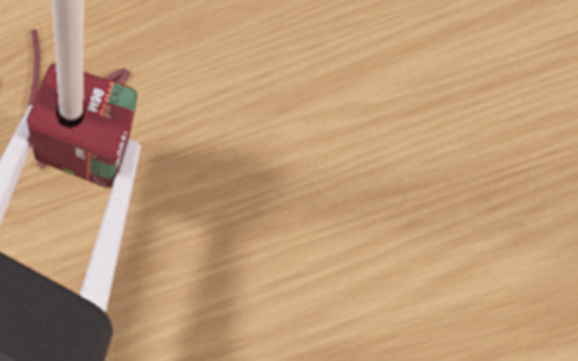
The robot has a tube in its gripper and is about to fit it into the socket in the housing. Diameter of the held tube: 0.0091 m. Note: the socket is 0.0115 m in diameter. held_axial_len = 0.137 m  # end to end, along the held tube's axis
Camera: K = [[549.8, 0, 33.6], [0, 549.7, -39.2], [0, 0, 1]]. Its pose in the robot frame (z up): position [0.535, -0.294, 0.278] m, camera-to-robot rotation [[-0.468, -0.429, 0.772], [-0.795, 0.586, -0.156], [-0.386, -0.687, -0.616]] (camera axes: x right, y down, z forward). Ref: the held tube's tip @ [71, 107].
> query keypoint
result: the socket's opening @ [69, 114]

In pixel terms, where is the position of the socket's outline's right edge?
[84, 113]
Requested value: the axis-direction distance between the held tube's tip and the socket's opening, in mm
0.9 mm
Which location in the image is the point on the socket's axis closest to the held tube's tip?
[69, 113]
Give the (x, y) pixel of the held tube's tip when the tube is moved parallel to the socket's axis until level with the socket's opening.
[71, 108]
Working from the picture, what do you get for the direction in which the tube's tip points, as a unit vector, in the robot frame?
[0.32, 0.18, -0.93]
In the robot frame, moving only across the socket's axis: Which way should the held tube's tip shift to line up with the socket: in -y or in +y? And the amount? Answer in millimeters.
+y, 1.6 mm
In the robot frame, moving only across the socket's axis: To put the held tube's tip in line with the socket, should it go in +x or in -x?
-x
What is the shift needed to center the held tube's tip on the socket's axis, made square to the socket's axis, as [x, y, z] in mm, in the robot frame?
[-1.5, 1.6, -0.2]
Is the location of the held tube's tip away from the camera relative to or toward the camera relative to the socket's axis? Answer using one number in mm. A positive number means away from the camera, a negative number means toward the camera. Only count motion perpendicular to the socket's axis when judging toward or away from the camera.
2.2
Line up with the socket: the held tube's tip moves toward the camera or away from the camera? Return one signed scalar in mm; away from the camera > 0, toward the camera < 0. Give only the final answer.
-2.2
